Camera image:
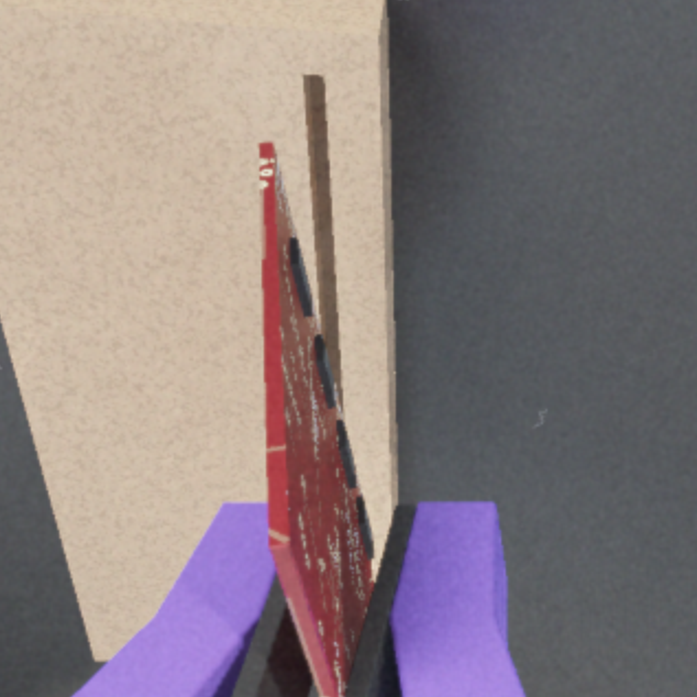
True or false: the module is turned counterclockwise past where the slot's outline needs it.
True
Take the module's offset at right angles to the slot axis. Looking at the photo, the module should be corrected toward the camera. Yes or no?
Yes
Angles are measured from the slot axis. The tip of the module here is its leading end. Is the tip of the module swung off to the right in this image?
No.
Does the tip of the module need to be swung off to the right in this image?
Yes.
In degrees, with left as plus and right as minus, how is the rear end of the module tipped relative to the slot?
-8°
